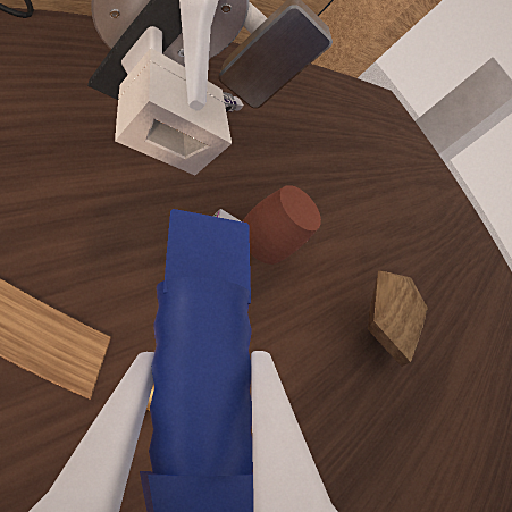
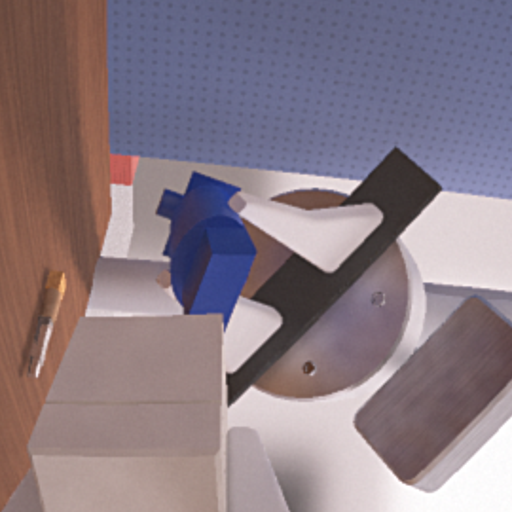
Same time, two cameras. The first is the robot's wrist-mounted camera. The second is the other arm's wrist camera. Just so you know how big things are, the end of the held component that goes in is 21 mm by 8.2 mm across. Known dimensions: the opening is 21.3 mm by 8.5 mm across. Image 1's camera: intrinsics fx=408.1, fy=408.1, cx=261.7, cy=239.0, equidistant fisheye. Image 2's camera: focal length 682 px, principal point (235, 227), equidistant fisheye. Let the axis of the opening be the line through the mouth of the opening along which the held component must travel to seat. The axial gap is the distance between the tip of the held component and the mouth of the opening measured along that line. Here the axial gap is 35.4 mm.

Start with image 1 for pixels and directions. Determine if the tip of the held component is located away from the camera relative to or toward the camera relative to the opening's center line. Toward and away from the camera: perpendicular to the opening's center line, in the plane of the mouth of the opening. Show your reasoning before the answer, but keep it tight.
Image 1: tip at (206, 223), opening at (174, 141)
Image 2: tip at (218, 295), opening at (160, 414)
Let g be the gap along the axis, d the offset away from image 1's camera, and s the offset to the right in image 1
s ≈ 7.1 mm
In image 1 it looks 21.9 mm out along the axis: 0.72 g + 0.7 d - 0.03 s = 21.9
In image 2 it looks 7.4 mm across the axis (right is positive): -0.87 d + 0.49 s = 7.4
Solving: g = 35.1 mm, d = -4.5 mm
So: Toward

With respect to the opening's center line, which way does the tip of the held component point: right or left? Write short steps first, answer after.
Tip at (206, 223)
50 mm back along its center line: (202, 419)
If it were straight, that would be at (234, 417)
The difference has a component of 32.2 px left
At about 4.59 px/mm, that's 32.2 / 4.59 = 7.0 mm
Its back end leans asin(7.0 / 50) = 8° that way, so its tip points right
So: Right

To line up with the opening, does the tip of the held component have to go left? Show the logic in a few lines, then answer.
Tip at (206, 223), opening at (174, 141)
Gap along the axis ≈ 35.4 mm
Pushed straight in, it lands at (195, 129)
Its miss has a component of 22.2 px right
Scale that way ≈ 3.13 px/mm
Offset = 22.2 / 3.13 = 7.1 mm
So: Yes

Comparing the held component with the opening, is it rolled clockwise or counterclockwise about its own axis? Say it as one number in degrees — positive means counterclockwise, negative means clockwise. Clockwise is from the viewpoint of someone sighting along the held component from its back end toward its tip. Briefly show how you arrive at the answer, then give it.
Across its tip, its midline runs from (170, 217) to (240, 229)
Matched to the opening, that would run from (176, 209) to (233, 236)
So it's rolled about 23° counterclockwise
So: 23
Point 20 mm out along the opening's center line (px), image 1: (177, 190)
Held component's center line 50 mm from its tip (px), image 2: (203, 232)
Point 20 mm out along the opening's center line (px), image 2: (170, 347)
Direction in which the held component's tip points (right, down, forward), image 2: [0.10, 0.24, -0.97]
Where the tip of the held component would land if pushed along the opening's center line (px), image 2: (214, 400)

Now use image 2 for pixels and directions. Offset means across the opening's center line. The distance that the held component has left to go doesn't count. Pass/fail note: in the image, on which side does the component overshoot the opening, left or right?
Right

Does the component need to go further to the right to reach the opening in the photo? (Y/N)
N
